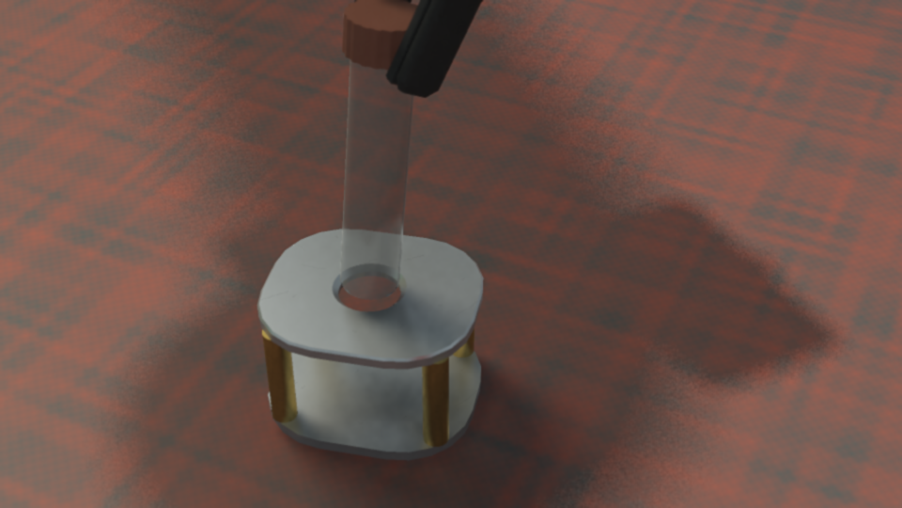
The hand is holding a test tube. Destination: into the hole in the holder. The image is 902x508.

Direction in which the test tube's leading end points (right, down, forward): [-0.09, 0.83, 0.55]
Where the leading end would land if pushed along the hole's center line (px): x=369, y=292
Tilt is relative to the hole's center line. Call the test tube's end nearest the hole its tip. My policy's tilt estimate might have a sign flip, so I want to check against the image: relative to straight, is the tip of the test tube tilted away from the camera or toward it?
The tip is tilted toward the camera.
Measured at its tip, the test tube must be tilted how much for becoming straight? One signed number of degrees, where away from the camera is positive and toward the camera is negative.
+5°
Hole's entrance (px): x=369, y=287
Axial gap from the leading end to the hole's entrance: 2.1 mm
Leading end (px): x=369, y=284
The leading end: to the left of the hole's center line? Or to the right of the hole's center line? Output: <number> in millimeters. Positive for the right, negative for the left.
0.0
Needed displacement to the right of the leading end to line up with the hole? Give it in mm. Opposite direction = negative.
0.0
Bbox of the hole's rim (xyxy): [338, 267, 400, 307]
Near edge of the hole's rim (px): x=370, y=307
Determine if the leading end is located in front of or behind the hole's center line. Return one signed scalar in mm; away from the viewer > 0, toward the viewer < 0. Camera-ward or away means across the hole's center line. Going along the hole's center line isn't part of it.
-1.7
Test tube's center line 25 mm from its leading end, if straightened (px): x=364, y=175
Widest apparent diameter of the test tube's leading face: 53 px
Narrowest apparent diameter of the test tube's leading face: 30 px
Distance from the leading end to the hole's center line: 1.7 mm
